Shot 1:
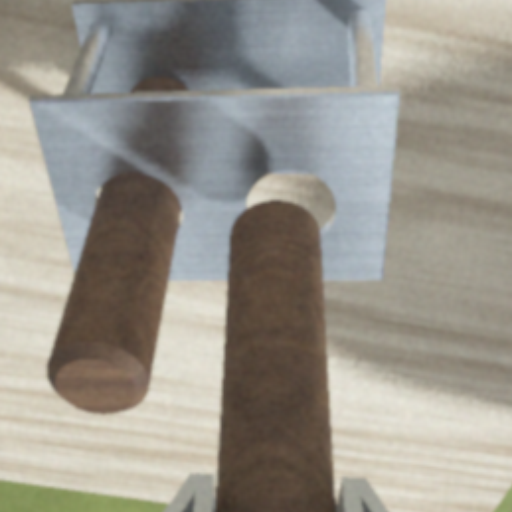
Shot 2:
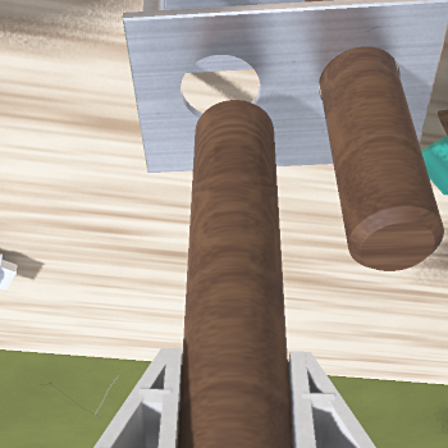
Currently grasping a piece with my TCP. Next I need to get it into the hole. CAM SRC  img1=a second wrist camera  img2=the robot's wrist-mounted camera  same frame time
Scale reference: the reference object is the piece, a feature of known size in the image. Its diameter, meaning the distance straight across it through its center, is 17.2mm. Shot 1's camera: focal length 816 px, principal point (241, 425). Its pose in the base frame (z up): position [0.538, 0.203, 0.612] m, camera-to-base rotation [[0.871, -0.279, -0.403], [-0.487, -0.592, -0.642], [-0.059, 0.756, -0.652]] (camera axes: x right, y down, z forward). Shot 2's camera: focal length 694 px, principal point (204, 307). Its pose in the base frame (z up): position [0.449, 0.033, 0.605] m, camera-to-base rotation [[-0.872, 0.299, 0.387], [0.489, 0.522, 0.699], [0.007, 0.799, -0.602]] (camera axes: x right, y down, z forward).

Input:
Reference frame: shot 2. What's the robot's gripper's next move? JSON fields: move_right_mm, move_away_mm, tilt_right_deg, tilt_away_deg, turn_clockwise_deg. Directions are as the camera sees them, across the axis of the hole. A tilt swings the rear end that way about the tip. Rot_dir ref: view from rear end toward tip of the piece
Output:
{"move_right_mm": -2.8, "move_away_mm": -2.4, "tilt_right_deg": 2, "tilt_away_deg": 2, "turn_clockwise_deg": 0}
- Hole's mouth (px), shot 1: (290, 209)
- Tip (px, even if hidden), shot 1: (275, 231)
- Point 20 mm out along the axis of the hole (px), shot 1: (288, 272)
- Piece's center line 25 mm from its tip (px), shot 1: (275, 323)
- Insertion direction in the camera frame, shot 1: [0.06, -0.76, 0.65]
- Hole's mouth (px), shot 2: (220, 90)
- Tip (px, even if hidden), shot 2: (234, 128)
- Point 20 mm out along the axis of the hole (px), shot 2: (222, 148)
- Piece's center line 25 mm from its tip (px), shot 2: (234, 206)
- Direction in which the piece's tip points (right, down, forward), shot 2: [0.03, -0.78, 0.63]
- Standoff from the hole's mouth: 10.6 mm
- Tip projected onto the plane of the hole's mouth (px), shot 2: (233, 98)
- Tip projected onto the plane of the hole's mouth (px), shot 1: (276, 199)
